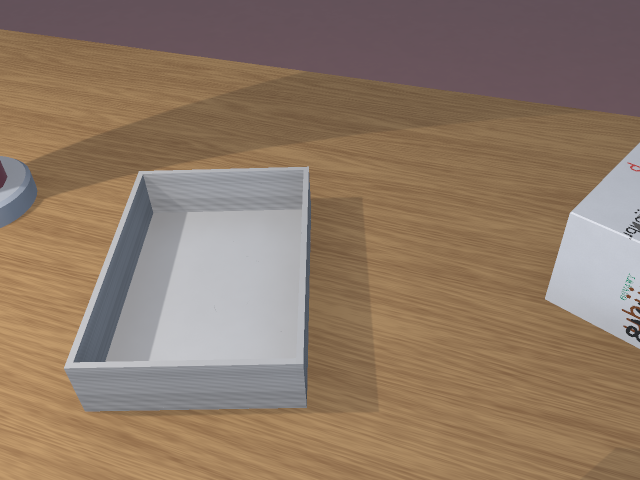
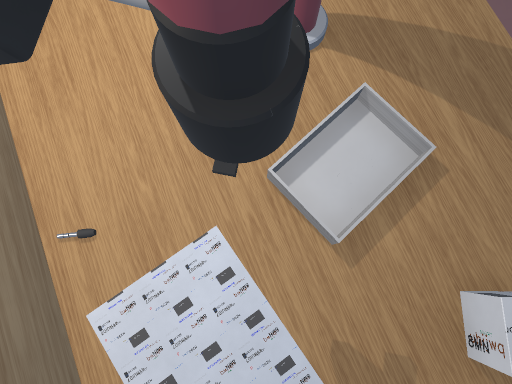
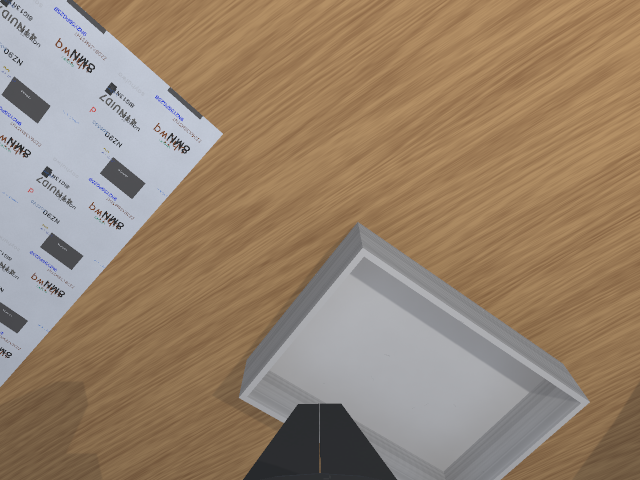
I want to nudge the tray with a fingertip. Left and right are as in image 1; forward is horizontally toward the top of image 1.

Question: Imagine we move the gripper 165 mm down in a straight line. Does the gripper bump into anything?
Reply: No
